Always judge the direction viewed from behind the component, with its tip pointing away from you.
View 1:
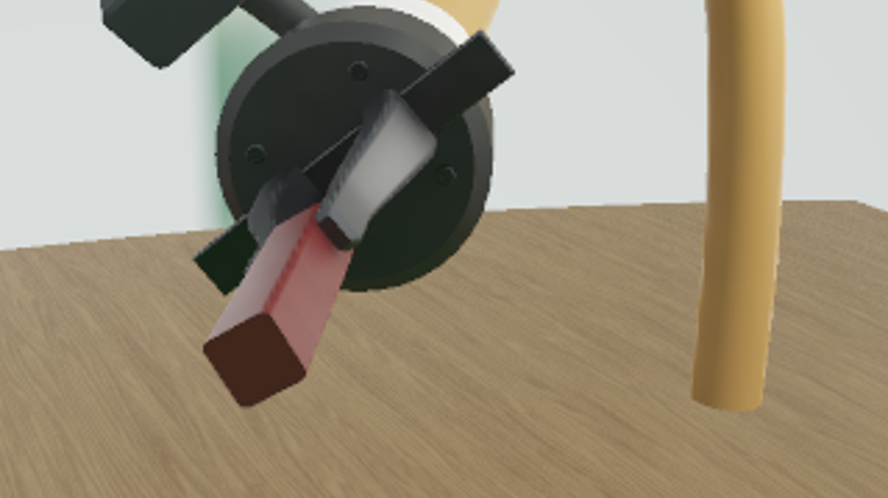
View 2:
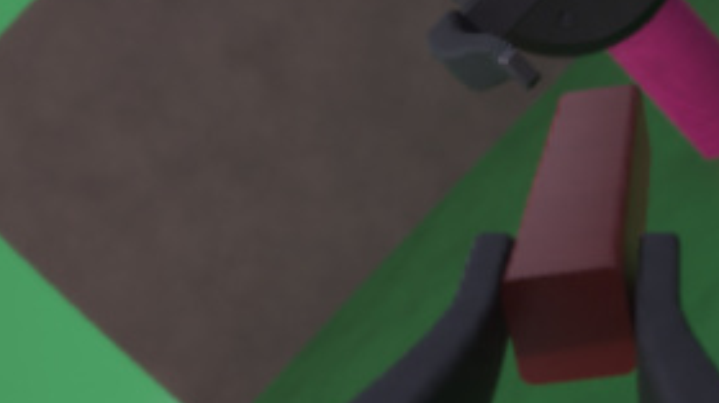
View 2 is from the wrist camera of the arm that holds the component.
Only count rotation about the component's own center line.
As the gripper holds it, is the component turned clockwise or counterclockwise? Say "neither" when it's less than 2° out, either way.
Counterclockwise
